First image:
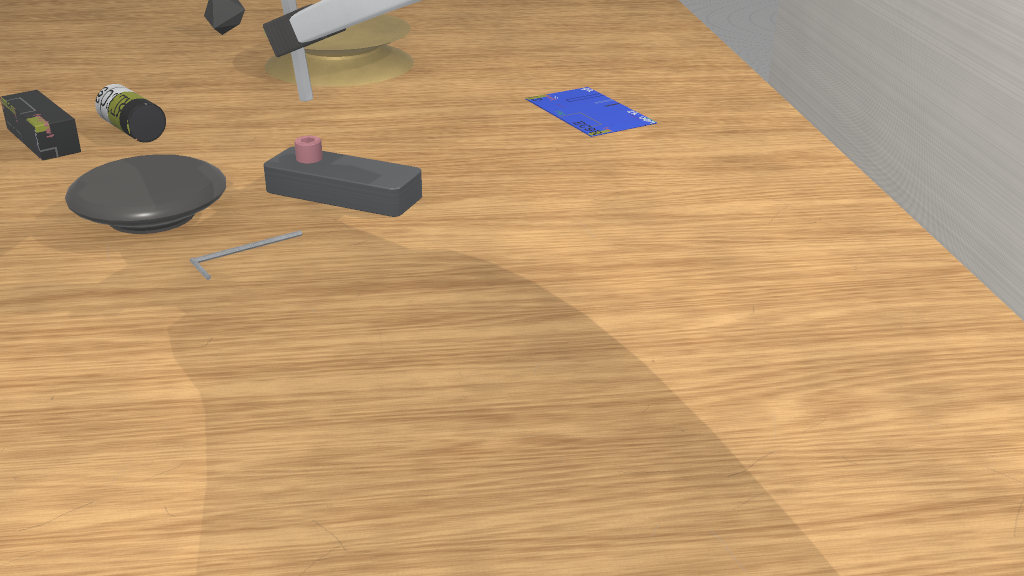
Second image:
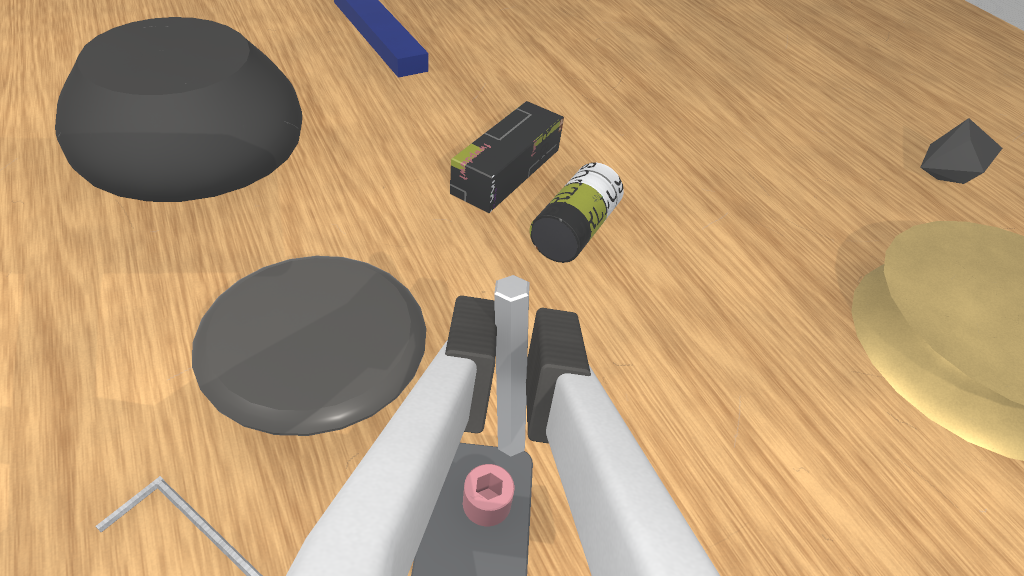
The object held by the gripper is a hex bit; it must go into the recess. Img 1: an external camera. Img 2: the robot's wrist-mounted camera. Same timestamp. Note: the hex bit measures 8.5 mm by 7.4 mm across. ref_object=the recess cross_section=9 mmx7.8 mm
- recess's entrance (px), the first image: [307, 140]
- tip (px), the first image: [306, 99]
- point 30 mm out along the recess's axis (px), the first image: [303, 89]
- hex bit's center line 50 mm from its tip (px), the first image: [290, 13]
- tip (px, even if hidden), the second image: [511, 444]
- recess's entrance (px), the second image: [489, 486]
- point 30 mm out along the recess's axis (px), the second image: [497, 433]
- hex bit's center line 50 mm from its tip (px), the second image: [512, 321]
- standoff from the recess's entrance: 23.0 mm
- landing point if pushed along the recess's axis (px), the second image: [504, 483]
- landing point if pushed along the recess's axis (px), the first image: [309, 137]
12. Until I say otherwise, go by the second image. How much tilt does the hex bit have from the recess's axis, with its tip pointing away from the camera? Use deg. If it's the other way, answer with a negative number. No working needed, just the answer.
-2.1
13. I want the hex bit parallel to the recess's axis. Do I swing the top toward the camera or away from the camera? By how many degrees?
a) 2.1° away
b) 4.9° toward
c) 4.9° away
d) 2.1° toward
d
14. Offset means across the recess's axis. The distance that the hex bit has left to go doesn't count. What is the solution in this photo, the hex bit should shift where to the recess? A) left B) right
A
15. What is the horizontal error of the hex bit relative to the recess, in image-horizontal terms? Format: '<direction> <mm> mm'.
right 4.4 mm
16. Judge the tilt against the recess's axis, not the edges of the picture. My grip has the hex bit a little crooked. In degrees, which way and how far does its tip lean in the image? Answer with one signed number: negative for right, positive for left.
-5.8°
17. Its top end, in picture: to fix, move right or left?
right
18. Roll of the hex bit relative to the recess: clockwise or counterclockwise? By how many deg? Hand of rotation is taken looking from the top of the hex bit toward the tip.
0.0°
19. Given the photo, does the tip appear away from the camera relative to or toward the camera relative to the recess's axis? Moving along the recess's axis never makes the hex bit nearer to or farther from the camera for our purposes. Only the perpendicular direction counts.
away
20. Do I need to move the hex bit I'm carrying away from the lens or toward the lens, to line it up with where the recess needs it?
I need to move it toward the lens.
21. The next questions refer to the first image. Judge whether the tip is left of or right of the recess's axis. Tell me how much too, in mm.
right, 1.3 mm
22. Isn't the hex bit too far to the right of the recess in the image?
Yes
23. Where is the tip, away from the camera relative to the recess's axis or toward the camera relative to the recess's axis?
away
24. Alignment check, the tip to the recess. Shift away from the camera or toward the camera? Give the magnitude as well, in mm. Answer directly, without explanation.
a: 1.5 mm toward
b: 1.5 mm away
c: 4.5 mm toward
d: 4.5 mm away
c
